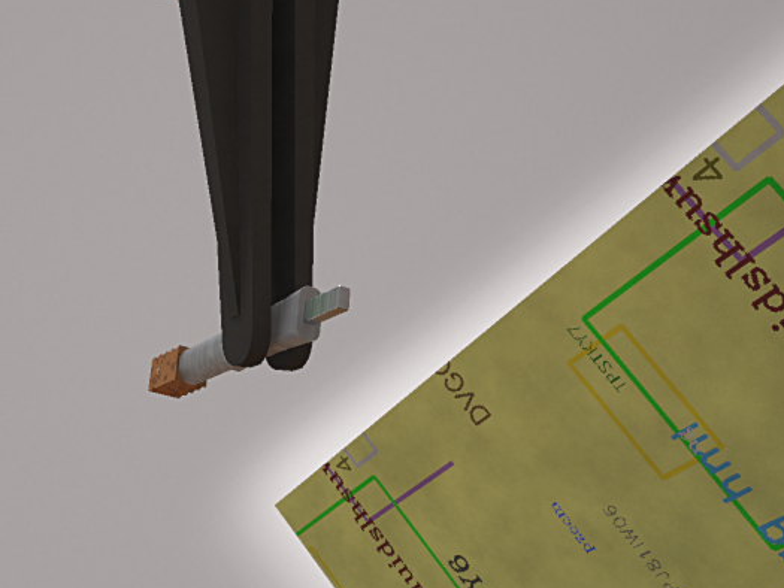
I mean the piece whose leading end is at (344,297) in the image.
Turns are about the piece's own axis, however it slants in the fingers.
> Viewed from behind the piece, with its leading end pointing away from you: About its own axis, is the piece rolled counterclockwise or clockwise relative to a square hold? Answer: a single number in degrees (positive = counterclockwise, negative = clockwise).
9
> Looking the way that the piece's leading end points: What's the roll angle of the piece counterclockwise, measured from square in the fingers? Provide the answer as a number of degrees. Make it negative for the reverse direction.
9
